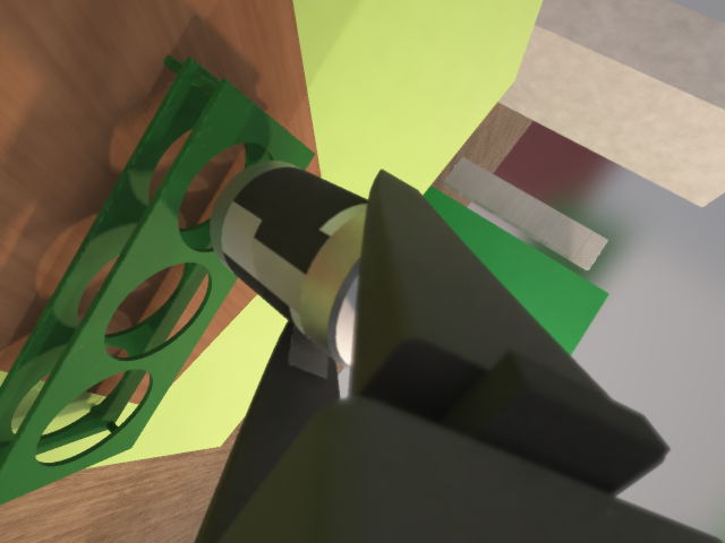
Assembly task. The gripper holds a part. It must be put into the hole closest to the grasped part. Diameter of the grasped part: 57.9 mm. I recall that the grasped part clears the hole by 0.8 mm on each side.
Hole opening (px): [231, 200]
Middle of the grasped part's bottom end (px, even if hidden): [266, 219]
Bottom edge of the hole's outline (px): [194, 250]
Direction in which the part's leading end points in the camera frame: [-0.68, -0.42, 0.60]
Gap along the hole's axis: 18.3 mm
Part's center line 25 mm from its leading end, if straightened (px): [305, 248]
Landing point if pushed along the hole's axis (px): [238, 200]
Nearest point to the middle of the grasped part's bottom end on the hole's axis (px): [259, 220]
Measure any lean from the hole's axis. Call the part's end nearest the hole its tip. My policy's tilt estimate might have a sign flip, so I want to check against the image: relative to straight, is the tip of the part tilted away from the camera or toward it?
The tip is tilted away from the camera.
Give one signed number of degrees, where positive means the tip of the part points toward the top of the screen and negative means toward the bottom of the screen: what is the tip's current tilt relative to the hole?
-2
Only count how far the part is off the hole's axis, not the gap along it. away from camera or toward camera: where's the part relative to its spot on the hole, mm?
away from camera, 4.6 mm
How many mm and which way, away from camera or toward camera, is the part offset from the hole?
4.6 mm away from the camera.
